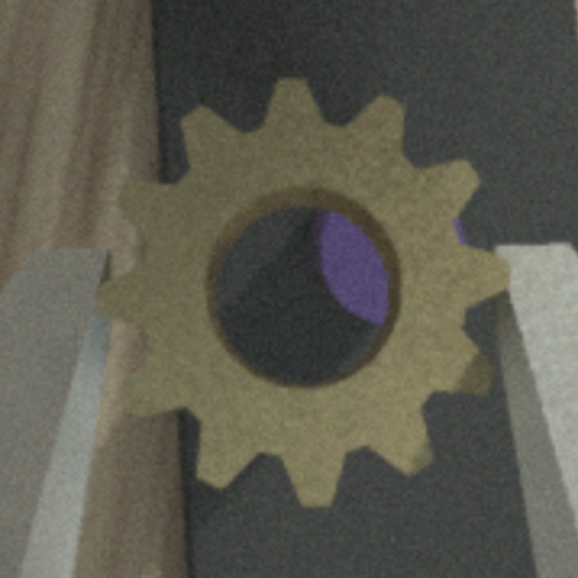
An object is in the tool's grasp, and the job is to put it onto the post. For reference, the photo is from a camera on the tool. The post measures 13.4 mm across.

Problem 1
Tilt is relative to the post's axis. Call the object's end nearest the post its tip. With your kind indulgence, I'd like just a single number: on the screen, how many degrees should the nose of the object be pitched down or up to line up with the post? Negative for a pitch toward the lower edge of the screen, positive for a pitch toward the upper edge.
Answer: +5°
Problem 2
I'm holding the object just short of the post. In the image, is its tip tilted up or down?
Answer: Down
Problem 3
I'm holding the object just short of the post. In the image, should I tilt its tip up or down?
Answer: Up
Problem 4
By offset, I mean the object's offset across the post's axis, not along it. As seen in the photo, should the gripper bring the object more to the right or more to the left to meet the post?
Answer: It should bring it more to the right.
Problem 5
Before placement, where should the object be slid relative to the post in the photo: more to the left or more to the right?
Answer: It should be slid more to the right.
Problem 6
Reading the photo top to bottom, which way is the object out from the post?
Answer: Toward the bottom
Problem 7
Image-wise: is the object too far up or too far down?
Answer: Too far down
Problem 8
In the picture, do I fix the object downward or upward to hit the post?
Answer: Fix it upward in the picture.
